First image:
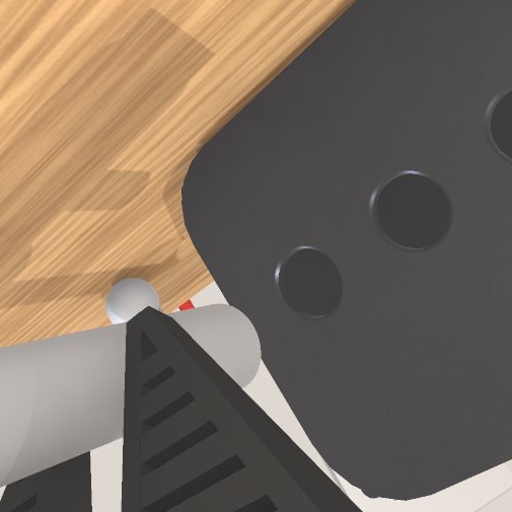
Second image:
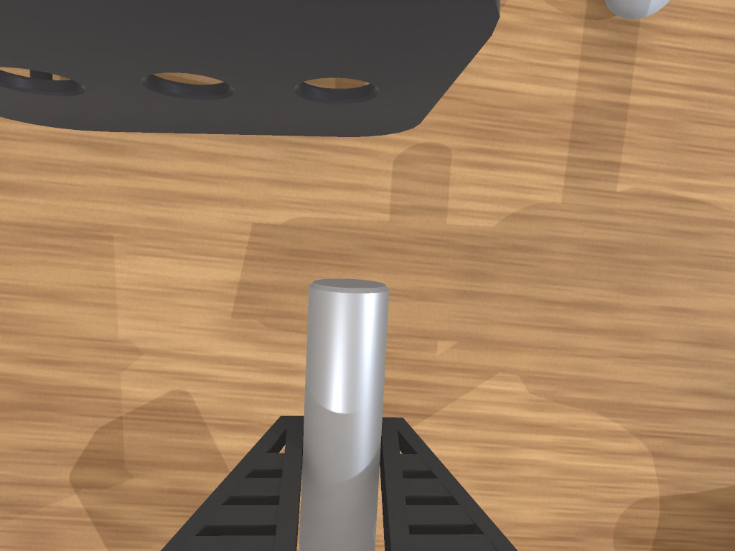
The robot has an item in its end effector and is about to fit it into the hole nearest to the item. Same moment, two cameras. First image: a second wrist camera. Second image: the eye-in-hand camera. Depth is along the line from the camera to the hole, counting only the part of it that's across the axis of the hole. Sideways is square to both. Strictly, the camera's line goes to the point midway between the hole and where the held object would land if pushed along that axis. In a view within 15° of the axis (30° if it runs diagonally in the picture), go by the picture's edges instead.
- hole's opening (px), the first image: (308, 283)
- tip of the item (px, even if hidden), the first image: (225, 346)
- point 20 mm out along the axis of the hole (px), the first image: (265, 297)
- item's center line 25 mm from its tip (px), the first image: (139, 372)
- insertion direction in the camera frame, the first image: [0.64, 0.01, 0.77]
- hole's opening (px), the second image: (336, 91)
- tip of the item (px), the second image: (349, 283)
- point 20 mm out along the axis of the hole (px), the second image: (336, 192)
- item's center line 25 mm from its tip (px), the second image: (343, 406)
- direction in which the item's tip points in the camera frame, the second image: [0.05, -0.99, -0.11]
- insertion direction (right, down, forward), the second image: [0.00, -1.00, -0.08]
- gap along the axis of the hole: 37.9 mm
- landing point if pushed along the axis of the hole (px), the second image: (349, 82)
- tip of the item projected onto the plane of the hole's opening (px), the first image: (315, 310)
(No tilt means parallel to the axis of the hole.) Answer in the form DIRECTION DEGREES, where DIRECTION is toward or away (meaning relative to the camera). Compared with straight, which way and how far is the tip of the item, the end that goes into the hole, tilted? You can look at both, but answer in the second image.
toward 2
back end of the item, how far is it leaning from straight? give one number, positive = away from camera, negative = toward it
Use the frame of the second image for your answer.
+2°
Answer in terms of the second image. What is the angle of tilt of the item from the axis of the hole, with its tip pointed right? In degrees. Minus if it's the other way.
+2
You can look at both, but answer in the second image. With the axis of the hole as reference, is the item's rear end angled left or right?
left
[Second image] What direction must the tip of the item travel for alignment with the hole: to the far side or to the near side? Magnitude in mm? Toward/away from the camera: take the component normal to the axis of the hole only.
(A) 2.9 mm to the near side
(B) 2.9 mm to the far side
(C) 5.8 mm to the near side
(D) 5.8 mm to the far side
D
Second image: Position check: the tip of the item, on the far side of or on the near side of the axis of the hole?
near side
